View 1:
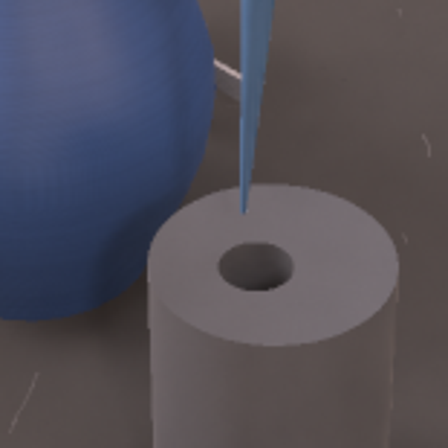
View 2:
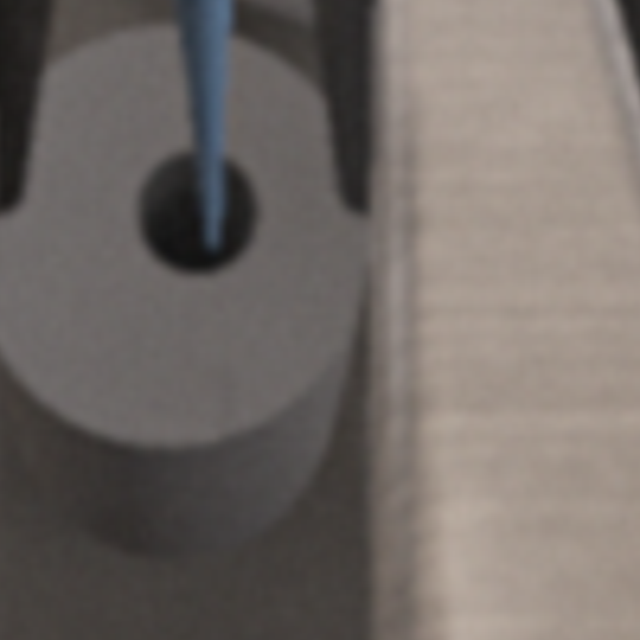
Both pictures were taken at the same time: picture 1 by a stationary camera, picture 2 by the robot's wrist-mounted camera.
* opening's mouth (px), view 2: (197, 211)
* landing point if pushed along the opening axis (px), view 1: (243, 246)
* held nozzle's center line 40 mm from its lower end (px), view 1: (255, 36)
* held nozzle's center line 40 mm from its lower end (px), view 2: (203, 23)
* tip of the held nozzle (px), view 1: (243, 212)
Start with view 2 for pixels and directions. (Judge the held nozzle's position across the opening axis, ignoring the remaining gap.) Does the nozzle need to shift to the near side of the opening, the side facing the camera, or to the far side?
far
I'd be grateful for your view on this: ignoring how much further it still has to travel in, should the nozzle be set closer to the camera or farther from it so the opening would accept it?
farther
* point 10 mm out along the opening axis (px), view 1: (256, 220)
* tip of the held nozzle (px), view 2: (212, 242)
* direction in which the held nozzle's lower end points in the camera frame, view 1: [-0.02, 0.74, 0.68]
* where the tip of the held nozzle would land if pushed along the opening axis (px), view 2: (211, 265)
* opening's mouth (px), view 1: (256, 266)
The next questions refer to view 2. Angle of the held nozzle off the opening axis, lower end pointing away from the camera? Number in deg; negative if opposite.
-9
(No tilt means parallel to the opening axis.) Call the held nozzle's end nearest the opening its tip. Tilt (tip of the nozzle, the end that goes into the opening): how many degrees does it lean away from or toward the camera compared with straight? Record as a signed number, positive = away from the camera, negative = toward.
-9°
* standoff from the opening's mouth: 8 mm
